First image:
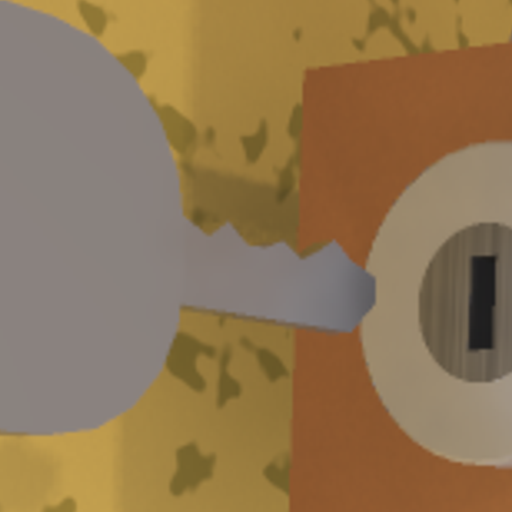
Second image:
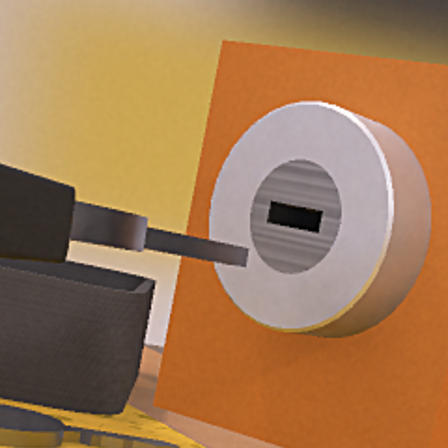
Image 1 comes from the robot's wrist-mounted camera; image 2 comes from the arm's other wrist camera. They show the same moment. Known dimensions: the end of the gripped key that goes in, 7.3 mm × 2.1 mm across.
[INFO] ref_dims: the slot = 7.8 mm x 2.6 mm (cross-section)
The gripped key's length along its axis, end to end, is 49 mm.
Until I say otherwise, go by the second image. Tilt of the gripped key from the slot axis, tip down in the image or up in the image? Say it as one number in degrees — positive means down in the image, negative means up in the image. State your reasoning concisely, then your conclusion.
Tip at (239, 257)
20 mm back along its center line: (110, 231)
If it were straight, that would be at (110, 231)
The difference has a component of 0.0 px up in the image
At about 10.16 px/mm, that's 0.0 / 10.16 = 0.0 mm
Its tail end leans asin(0.0 / 20) = 0° that way
=> 0

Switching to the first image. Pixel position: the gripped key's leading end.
(364, 291)

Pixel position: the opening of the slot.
(482, 302)

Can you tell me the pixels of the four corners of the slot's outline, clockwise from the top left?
(471, 256), (496, 255), (493, 349), (467, 350)

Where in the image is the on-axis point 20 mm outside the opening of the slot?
(325, 270)

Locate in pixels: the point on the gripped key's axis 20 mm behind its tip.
(187, 257)

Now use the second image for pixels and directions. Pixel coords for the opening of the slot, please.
(294, 216)

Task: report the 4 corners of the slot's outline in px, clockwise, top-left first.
(271, 200), (323, 211), (318, 233), (266, 222)

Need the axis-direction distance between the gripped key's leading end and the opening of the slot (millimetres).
8.2

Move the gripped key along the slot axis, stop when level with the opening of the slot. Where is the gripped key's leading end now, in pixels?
(284, 266)

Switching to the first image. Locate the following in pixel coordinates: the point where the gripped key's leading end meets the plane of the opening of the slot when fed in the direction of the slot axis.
(426, 303)
